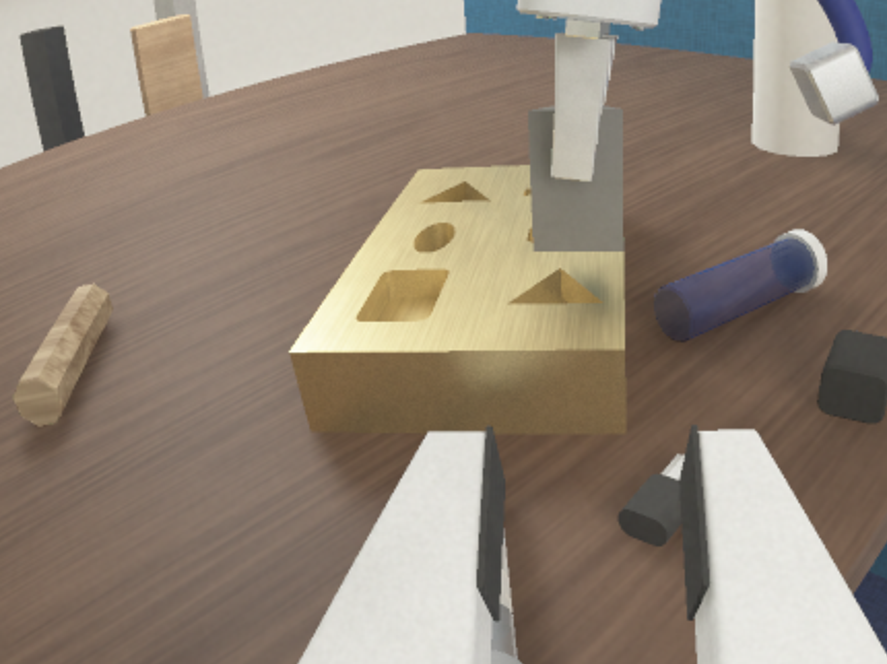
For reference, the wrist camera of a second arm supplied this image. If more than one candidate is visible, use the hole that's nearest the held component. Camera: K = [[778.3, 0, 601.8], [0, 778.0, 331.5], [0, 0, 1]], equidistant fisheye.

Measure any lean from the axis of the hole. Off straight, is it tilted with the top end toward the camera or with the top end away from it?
Top away

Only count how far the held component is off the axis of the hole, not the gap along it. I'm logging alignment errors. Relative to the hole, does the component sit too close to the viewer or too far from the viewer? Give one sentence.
It sits too far from the viewer.

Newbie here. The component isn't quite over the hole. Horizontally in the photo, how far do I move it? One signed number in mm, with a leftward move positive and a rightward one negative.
+10.6 mm

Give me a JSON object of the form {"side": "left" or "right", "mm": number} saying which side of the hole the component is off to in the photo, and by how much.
{"side": "right", "mm": 10.6}
